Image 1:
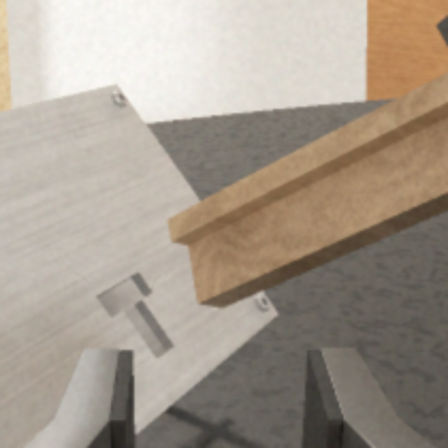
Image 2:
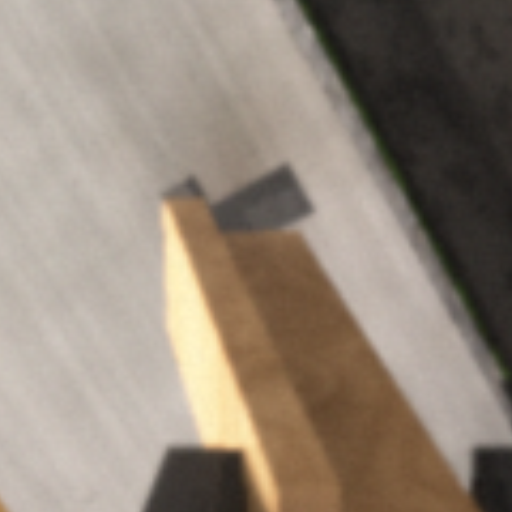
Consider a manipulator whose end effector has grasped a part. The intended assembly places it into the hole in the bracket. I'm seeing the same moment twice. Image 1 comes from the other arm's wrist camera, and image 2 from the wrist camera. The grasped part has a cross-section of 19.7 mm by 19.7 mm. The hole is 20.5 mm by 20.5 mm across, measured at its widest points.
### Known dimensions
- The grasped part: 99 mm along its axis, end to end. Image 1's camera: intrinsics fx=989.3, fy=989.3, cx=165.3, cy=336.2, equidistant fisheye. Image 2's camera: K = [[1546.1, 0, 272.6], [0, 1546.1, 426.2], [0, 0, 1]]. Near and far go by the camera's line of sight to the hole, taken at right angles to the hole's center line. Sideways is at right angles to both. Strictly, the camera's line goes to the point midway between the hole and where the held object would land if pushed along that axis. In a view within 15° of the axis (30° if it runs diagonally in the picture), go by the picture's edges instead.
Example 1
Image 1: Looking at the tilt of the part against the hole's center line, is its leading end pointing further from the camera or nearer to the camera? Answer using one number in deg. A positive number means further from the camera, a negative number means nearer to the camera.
+6
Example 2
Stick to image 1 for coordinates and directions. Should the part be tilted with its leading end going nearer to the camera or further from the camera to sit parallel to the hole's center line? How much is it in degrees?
Nearer, 6 deg
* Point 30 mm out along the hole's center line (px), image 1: x=229, y=255
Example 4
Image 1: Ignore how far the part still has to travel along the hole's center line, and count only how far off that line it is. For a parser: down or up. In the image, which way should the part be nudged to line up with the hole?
down
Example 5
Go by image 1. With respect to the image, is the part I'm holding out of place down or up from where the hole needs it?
up
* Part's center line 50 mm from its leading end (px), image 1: x=380, y=181
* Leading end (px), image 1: x=203, y=266
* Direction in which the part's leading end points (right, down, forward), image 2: [-0.16, -0.39, 0.90]
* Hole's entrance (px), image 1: x=141, y=318
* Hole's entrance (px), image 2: x=246, y=217
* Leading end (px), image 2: x=233, y=261
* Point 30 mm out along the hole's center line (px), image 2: x=241, y=270
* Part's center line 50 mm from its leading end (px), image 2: x=292, y=385
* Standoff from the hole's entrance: 23 mm
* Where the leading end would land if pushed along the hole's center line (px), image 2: x=238, y=222
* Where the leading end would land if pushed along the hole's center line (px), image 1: x=138, y=312
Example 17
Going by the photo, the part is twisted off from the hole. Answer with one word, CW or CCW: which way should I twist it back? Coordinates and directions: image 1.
CCW
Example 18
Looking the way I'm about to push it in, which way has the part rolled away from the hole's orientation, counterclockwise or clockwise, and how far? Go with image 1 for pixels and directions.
Clockwise, 29°.
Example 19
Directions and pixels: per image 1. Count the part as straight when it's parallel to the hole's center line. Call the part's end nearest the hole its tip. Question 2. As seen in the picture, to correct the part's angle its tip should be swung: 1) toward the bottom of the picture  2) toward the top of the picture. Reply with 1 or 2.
1
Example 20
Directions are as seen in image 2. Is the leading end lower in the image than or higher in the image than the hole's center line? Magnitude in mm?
Lower, 1 mm
